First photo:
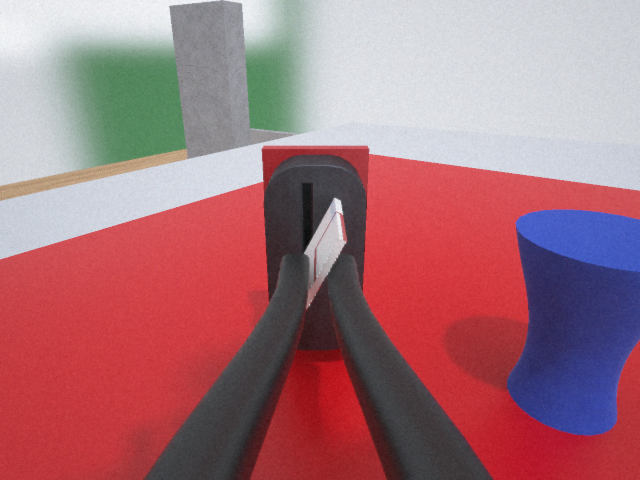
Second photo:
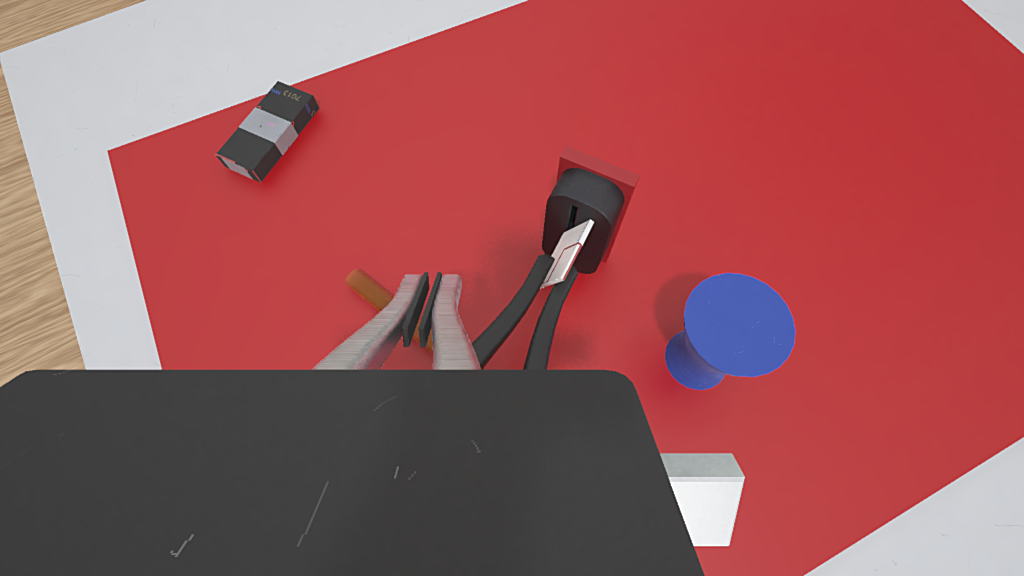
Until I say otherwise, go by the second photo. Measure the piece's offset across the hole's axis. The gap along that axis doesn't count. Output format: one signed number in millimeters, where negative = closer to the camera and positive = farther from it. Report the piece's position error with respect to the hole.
2.4
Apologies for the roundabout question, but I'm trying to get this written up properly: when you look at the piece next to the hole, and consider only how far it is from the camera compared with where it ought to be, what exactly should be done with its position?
Move it closer to the camera
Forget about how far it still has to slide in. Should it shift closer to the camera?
Yes
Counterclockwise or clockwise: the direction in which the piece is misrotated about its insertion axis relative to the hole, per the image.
clockwise
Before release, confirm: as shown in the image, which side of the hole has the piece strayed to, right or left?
Right
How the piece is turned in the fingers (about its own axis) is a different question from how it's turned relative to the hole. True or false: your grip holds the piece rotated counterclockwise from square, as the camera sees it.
False
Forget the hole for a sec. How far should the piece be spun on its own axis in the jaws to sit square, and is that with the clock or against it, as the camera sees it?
27 degrees against the clock
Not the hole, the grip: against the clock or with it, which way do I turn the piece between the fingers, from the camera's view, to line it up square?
against
